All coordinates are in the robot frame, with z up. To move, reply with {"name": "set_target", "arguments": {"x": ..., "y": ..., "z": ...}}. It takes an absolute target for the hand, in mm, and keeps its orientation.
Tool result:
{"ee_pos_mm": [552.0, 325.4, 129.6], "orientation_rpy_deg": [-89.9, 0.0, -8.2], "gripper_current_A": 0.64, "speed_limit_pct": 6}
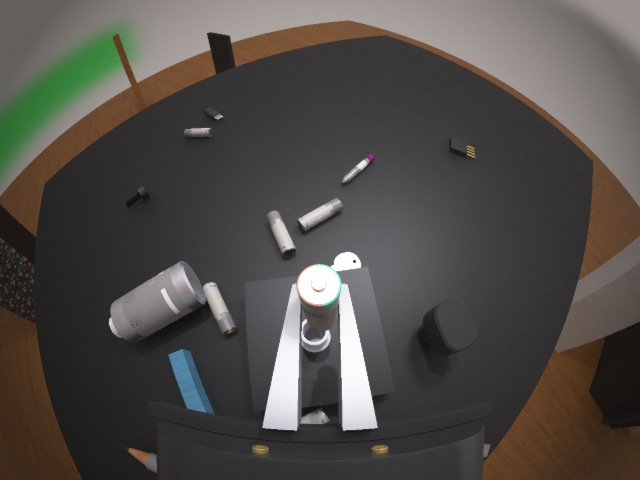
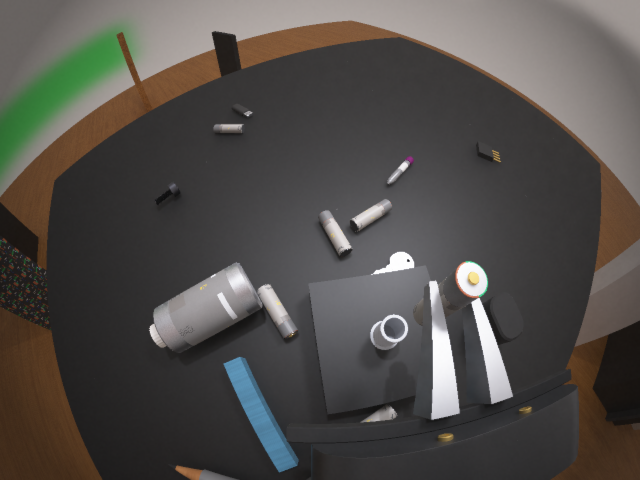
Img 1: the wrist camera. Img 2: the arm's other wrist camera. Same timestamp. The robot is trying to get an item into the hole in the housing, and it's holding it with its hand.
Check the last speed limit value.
6%
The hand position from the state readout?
[552.0, 325.4, 129.6]
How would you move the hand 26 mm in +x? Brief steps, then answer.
Now at [552.0, 325.4, 129.6]
Move by [26.0, 0.0, 0.0]
x: 552.0 + 26.0 = 578.0
y: 325.4 + 0.0 = 325.4
z: 129.6 + 0.0 = 129.6
Answer: {"name": "set_target", "arguments": {"x": 578.0, "y": 325.4, "z": 129.6}}
